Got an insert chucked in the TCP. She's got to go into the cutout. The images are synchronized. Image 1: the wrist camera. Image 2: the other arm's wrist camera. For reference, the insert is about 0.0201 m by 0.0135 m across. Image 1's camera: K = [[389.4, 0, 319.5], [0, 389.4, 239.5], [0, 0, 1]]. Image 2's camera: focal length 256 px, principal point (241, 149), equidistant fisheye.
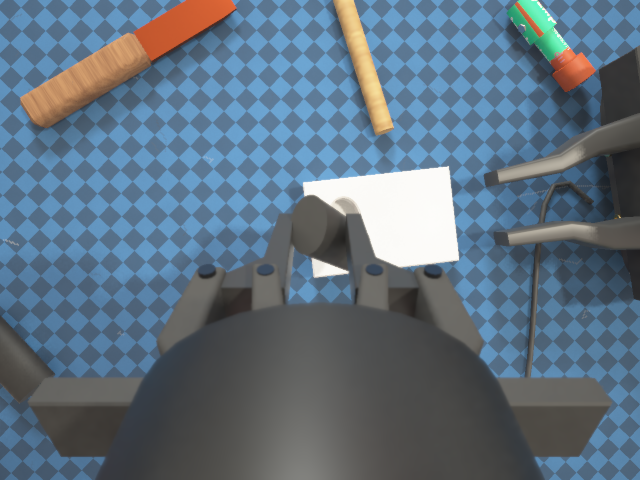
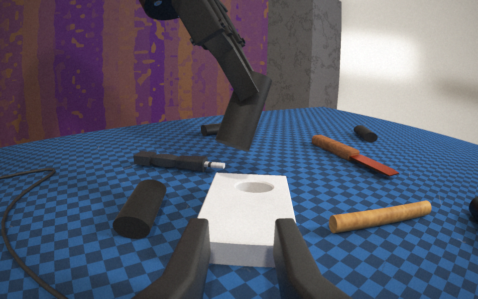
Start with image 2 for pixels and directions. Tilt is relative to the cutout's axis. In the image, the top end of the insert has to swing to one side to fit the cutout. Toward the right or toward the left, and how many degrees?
Toward the left, 17°

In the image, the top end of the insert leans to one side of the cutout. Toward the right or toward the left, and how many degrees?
Toward the right, 17°

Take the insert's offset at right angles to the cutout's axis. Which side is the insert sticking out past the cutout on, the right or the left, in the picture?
left

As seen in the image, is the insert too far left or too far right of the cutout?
Too far left

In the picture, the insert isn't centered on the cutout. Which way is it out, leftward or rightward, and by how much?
Leftward, 13 mm

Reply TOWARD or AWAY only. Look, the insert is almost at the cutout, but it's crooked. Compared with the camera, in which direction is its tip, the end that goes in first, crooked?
TOWARD

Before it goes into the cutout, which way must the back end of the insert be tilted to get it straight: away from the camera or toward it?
The back end must be tilted 26° toward the camera.

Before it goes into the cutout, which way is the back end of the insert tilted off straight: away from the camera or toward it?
The back end is tilted 26° away from the camera.
